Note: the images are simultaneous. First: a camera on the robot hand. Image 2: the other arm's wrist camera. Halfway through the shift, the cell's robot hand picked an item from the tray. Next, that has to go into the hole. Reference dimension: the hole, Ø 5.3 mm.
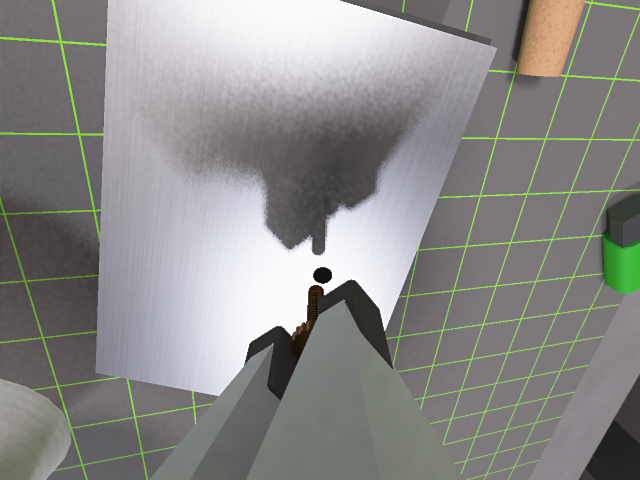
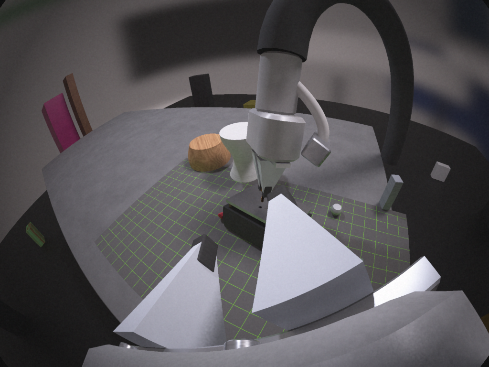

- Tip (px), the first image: (316, 290)
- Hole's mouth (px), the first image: (322, 275)
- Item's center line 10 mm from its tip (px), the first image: (315, 315)
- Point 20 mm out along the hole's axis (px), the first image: (322, 320)
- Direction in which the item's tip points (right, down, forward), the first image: [0.00, -0.42, 0.91]
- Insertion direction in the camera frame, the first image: [0.00, -0.42, 0.91]
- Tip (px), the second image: (262, 201)
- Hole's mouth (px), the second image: (260, 207)
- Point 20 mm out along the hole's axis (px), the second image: (262, 195)
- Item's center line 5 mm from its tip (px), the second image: (262, 198)
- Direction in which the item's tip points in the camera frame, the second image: [-0.08, 0.89, 0.45]
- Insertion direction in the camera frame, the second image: [-0.08, 0.89, 0.45]
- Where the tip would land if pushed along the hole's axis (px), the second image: (261, 206)
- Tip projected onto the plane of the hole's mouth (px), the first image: (316, 271)

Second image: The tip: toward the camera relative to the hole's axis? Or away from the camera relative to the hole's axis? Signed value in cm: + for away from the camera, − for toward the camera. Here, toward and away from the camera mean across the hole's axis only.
0.1

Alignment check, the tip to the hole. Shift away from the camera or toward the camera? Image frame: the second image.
Toward

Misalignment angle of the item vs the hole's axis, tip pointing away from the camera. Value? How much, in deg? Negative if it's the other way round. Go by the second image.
0
